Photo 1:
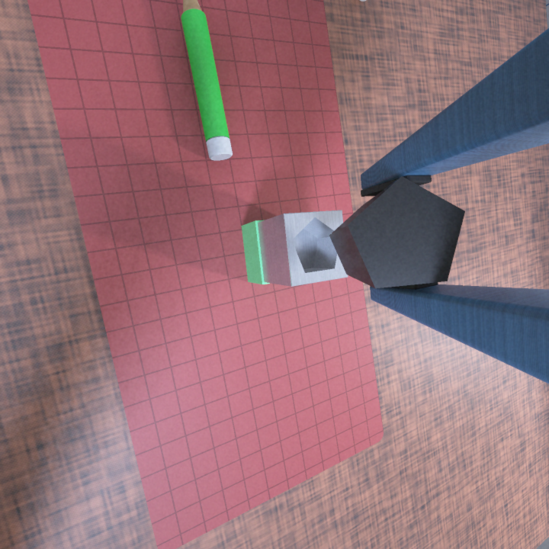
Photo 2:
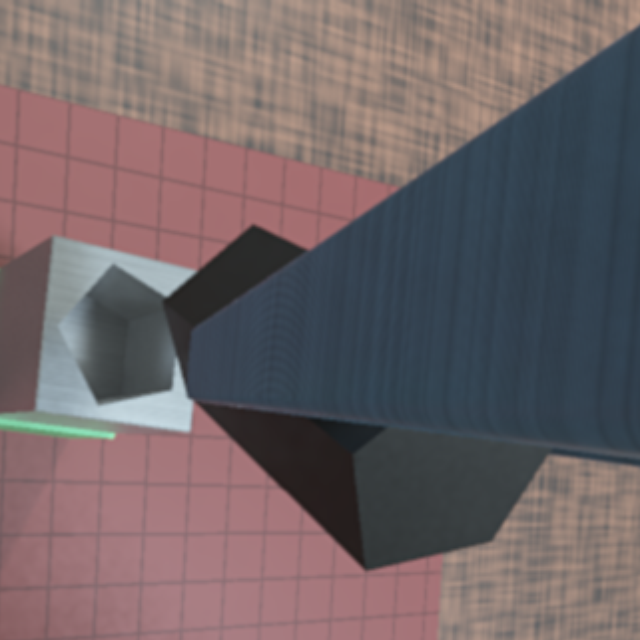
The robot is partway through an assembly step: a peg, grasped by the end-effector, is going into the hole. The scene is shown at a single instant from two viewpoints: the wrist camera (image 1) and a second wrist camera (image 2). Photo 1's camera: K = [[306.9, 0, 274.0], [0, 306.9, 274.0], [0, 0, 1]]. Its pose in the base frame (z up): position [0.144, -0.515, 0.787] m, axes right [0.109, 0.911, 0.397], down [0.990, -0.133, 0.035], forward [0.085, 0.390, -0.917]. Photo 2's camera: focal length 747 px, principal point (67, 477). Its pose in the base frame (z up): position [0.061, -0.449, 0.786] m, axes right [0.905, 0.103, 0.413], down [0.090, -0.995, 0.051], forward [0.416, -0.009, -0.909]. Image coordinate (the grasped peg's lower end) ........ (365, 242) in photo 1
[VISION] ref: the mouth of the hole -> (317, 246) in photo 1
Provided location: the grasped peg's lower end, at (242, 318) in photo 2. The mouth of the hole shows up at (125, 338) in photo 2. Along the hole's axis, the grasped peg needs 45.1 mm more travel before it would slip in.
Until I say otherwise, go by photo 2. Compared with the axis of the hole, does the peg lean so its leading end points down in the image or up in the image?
Up

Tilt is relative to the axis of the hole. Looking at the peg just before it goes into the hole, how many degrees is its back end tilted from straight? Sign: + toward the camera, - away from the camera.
+12°

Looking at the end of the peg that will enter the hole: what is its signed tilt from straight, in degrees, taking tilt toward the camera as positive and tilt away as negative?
-12°

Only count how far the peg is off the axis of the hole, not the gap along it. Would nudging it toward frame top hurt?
No

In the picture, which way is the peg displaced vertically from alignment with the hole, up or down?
Down

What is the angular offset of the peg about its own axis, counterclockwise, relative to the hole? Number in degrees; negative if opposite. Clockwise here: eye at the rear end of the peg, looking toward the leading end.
0
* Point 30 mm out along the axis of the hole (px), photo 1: (348, 244)
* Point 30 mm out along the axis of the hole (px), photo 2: (196, 321)
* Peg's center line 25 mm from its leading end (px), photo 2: (318, 372)
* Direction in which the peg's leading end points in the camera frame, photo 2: [-0.30, -0.51, 0.81]
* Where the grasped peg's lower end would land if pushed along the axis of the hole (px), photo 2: (124, 345)
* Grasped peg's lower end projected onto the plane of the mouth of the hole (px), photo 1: (315, 247)

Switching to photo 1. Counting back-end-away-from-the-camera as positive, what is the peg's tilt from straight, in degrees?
-28 degrees
